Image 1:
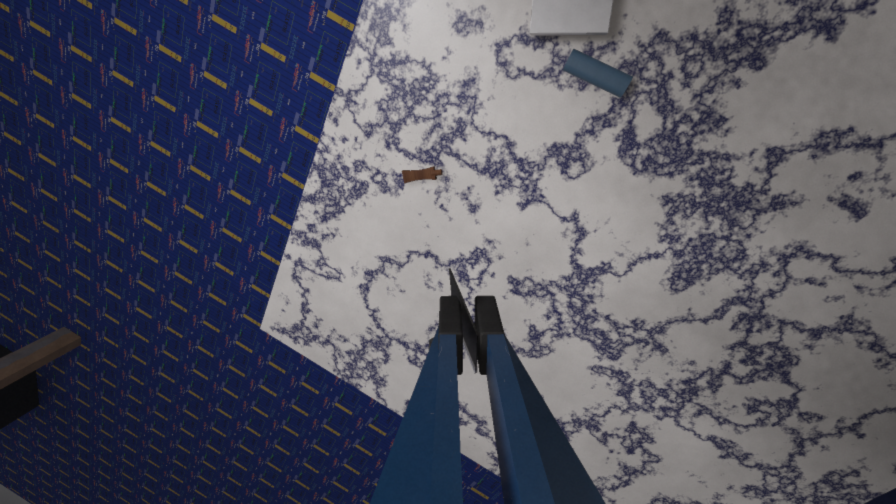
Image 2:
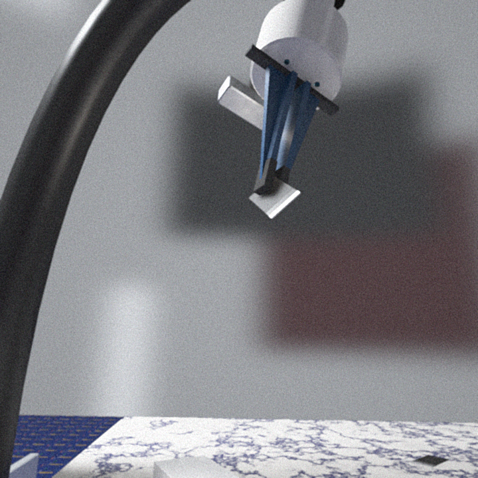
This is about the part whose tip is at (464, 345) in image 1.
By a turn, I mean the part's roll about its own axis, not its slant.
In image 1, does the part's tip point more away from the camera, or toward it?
Away
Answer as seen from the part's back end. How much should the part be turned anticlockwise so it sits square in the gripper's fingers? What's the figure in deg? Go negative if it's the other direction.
-20
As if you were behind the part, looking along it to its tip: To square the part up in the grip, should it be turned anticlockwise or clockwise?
Clockwise
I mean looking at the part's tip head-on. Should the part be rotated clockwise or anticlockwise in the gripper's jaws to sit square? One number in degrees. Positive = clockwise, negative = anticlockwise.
-20
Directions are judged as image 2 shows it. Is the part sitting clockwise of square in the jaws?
Yes
